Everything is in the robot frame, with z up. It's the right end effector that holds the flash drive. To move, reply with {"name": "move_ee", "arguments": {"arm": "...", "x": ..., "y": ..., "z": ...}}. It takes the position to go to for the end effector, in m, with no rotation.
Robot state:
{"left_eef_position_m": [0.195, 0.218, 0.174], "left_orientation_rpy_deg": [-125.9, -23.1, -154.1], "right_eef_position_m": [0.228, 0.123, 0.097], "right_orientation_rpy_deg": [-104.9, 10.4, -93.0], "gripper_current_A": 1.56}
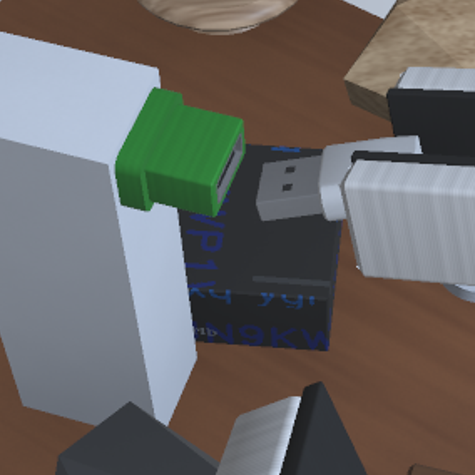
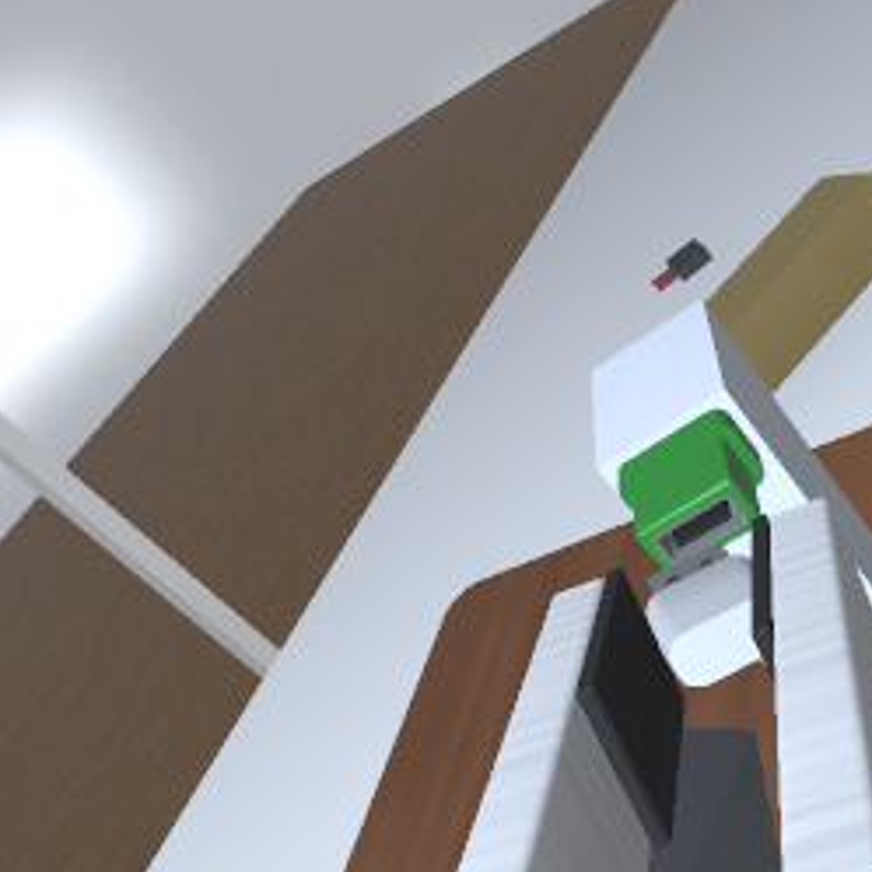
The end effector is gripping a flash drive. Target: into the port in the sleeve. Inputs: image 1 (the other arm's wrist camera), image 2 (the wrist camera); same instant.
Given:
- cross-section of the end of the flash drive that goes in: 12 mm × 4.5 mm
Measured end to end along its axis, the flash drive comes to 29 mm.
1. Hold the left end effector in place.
{"name": "move_ee", "arguments": {"arm": "left", "x": 0.195, "y": 0.218, "z": 0.174}}
